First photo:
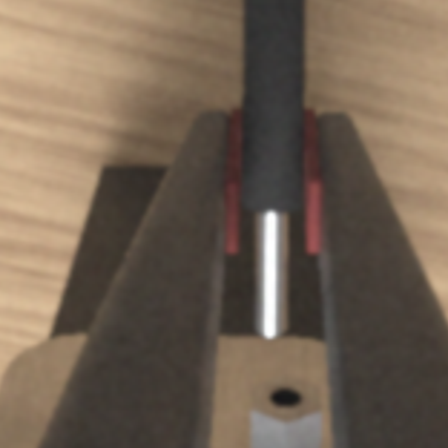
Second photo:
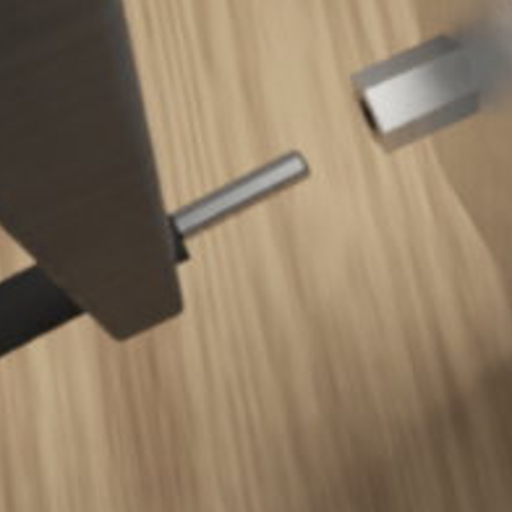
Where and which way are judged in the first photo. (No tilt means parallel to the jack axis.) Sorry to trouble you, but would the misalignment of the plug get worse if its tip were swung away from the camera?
No
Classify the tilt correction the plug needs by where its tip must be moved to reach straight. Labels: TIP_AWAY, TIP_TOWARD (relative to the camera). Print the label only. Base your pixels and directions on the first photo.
TIP_AWAY
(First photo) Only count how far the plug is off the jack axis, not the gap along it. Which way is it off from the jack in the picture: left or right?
Left
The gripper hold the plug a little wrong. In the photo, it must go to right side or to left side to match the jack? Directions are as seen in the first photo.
Right side
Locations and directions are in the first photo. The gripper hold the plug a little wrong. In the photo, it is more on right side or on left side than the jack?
Left side
